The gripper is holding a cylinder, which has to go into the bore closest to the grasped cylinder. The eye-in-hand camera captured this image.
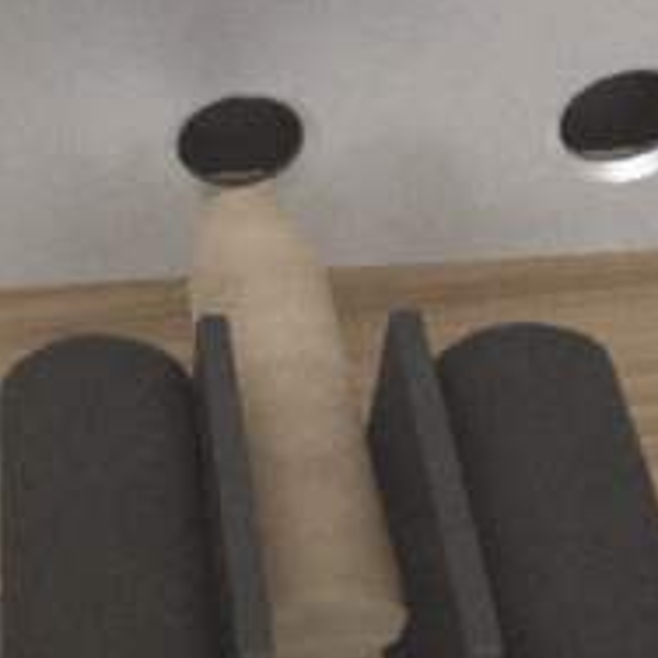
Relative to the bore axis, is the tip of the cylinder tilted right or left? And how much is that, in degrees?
Left, 2°
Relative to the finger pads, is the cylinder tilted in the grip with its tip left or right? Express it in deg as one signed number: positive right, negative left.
-4
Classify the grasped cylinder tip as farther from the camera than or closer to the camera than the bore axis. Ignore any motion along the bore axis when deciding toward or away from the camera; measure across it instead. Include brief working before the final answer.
Tip at (242, 213), bore at (241, 150)
Gap along the axis ≈ 8.4 mm
Pushed straight in, it lands at (229, 135)
Its miss has a component of 16.5 px closer to the camera
Scale that way ≈ 8.77 px/mm
Offset = 16.5 / 8.77 = 1.9 mm
So: Closer
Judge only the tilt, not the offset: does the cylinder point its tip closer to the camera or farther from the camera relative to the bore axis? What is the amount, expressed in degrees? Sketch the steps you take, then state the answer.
If it were straight, the cylinder would be seen about 48° from end-on
It's seen about 54° from end-on
Its tail end leans 54 - 48 = 6° farther from the camera, so its tip points closer to the camera
So: Closer, 6°
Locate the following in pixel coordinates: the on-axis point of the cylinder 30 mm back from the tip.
(319, 580)
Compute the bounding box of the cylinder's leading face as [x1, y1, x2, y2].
[199, 187, 284, 239]
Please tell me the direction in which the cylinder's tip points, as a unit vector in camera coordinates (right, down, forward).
[-0.07, -0.78, 0.62]
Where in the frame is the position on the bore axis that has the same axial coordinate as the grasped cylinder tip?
(255, 228)
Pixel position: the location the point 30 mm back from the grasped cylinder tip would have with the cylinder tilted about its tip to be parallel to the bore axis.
(299, 560)
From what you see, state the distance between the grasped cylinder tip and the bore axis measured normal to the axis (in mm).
2.0 mm
